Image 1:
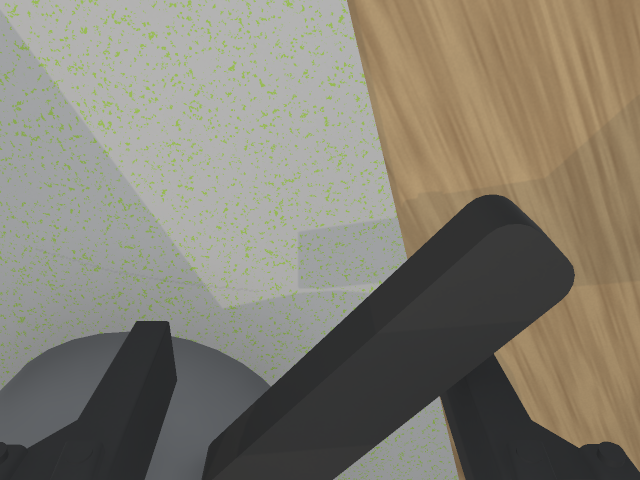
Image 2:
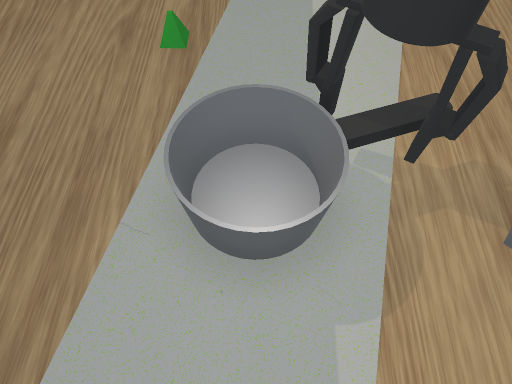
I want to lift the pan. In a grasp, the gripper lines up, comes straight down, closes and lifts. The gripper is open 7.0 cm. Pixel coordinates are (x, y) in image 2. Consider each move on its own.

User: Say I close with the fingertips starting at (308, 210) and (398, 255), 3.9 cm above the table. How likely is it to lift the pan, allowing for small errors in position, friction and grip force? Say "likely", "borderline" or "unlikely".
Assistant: likely

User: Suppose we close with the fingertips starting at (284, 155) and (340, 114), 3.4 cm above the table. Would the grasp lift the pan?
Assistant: Yes

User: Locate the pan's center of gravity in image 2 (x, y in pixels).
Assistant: (262, 177)
